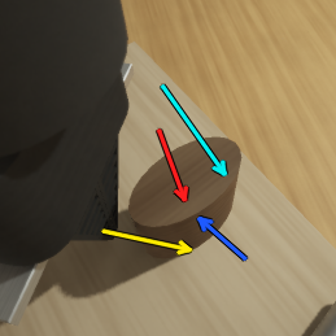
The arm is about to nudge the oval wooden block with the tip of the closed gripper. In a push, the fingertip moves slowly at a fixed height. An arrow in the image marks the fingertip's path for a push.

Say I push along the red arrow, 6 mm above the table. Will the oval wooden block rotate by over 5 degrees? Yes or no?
No
